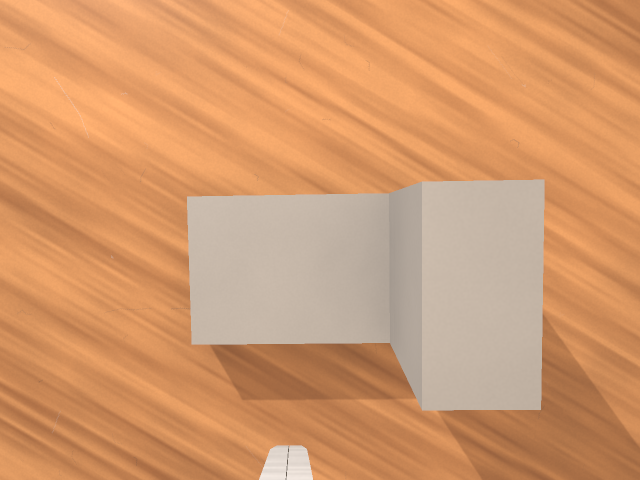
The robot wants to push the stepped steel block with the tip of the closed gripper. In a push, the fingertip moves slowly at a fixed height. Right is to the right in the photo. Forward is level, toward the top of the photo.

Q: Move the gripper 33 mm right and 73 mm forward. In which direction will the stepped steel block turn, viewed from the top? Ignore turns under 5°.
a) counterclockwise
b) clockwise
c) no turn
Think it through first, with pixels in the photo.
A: The push goes from (290, 454) to (428, 152).
In the photo, it goes mostly up.
The center of mass is at (382, 272). Projected to the push's height, it's at (401, 293).
The push's line passes left of the center of mass.
Pushing up, left of the center of mass, turns it clockwise.
Answer: b

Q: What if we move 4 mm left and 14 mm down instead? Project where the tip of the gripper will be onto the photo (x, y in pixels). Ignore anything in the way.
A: (279, 428)

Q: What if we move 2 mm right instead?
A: (297, 454)
